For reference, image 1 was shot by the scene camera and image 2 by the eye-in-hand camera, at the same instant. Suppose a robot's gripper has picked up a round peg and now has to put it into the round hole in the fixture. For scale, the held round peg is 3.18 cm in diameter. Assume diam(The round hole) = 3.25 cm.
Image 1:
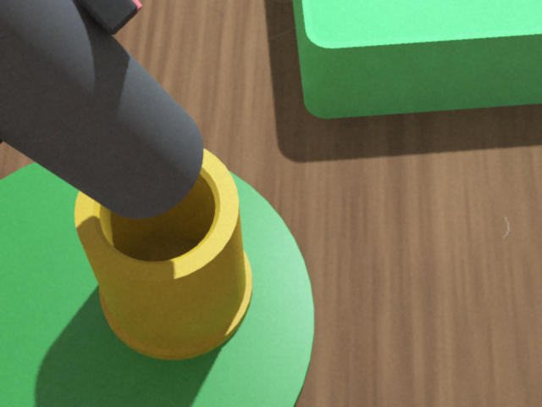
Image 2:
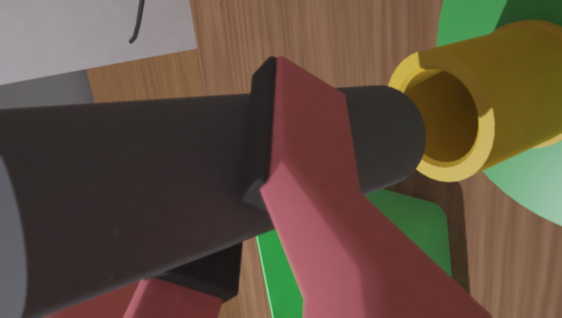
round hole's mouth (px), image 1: (156, 206)
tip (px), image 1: (145, 159)
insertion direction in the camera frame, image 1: [0.02, 0.49, 0.87]
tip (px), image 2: (378, 135)
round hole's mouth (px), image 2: (434, 117)
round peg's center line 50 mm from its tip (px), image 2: (271, 159)
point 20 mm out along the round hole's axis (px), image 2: (391, 132)
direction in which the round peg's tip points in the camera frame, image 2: [0.66, -0.15, 0.74]
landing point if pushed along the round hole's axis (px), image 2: (433, 116)
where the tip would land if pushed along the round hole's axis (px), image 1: (157, 207)

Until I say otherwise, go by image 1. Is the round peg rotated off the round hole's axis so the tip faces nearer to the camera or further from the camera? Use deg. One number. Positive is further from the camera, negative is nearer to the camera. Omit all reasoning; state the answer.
7

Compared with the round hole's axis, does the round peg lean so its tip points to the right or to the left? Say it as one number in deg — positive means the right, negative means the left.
18

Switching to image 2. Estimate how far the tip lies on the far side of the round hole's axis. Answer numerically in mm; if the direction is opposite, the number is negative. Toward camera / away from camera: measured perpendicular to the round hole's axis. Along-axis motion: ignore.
0.1

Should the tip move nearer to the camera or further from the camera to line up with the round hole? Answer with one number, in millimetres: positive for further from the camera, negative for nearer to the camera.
-0.1
